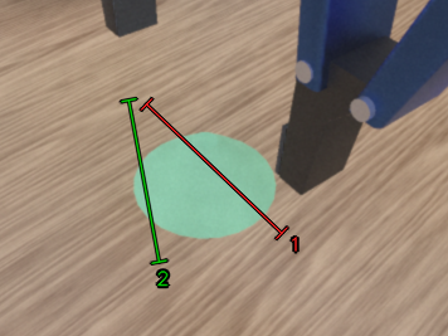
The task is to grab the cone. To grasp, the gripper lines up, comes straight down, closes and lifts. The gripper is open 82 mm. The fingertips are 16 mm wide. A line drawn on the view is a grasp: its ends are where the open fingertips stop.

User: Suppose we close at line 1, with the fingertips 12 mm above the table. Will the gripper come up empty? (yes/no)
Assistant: yes
